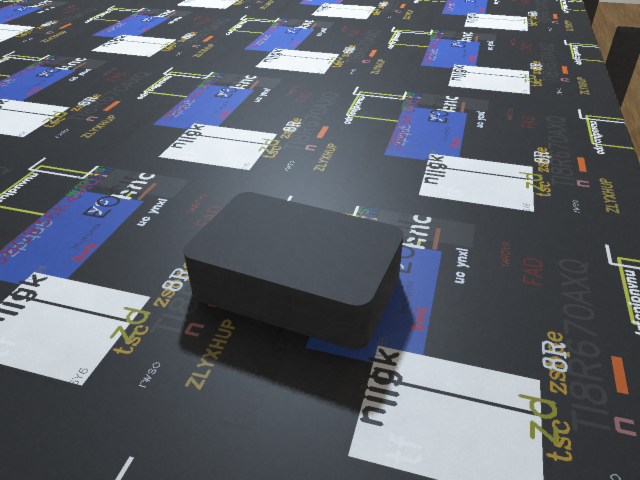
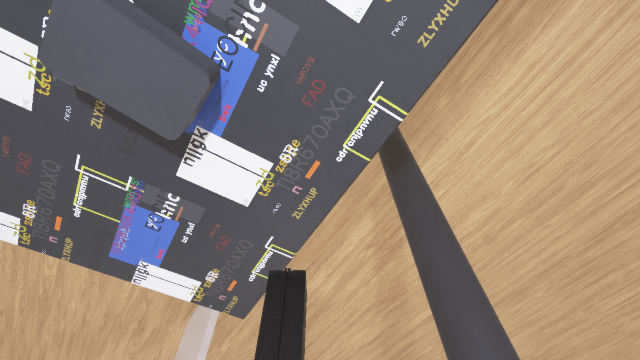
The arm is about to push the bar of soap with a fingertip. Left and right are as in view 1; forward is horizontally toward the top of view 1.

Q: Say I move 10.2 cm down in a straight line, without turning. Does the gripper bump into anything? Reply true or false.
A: false
